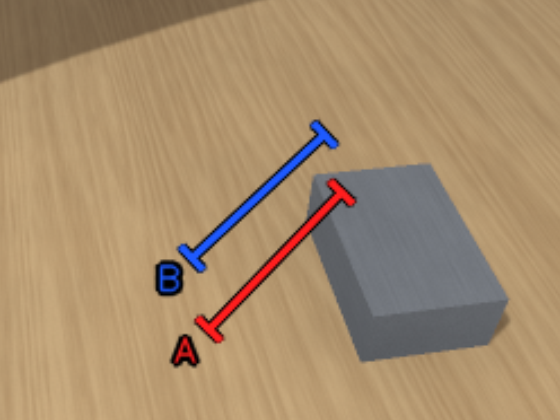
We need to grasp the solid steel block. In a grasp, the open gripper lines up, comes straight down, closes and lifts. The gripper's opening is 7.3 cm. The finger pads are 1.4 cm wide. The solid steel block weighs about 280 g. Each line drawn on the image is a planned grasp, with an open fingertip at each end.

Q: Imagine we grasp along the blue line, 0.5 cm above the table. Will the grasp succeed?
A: No.
